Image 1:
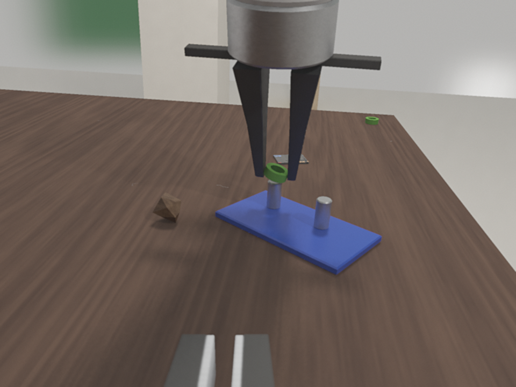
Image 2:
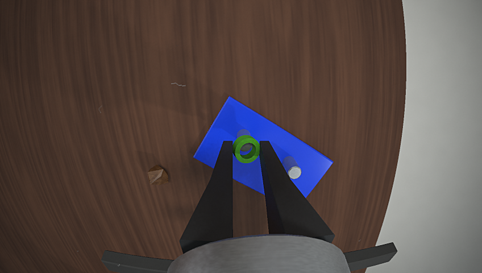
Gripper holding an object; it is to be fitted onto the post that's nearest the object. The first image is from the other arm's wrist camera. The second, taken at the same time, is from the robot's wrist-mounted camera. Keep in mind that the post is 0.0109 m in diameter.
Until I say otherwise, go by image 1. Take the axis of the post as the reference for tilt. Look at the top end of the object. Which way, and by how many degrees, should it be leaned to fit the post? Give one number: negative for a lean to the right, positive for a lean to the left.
+17°
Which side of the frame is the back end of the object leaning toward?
Right
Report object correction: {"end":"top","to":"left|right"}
{"end":"top","to":"left"}
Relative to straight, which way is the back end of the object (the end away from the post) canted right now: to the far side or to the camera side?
Camera side
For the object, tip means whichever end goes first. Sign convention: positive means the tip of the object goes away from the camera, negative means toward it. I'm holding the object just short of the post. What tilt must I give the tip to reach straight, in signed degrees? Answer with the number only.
-4
